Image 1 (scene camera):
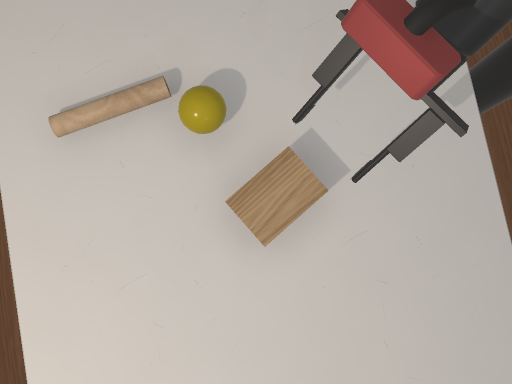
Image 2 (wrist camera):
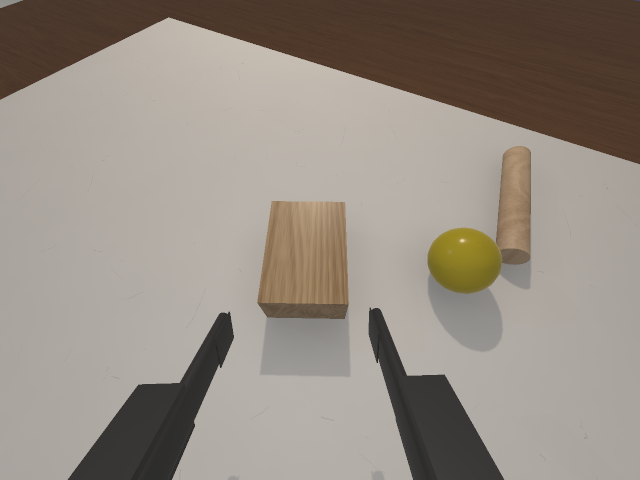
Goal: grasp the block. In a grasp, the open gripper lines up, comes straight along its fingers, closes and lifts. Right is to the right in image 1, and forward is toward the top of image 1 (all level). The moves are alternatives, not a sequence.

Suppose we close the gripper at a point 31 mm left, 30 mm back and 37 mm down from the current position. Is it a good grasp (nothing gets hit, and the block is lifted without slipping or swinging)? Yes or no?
Yes

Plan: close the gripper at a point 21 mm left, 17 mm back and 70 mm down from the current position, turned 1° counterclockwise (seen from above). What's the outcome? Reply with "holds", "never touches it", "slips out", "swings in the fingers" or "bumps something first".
bumps something first

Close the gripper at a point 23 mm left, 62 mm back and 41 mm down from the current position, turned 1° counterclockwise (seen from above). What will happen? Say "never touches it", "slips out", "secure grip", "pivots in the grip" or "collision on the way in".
collision on the way in

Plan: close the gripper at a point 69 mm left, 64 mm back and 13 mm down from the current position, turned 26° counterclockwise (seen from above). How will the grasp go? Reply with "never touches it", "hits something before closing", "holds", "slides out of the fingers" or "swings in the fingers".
never touches it

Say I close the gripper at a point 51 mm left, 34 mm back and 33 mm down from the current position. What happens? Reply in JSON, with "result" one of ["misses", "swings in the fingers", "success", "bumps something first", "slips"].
{"result": "bumps something first"}

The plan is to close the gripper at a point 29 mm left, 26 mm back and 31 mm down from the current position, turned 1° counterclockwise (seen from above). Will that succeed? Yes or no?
Yes

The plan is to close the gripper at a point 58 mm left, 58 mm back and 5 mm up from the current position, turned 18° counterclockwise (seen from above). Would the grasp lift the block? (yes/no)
no
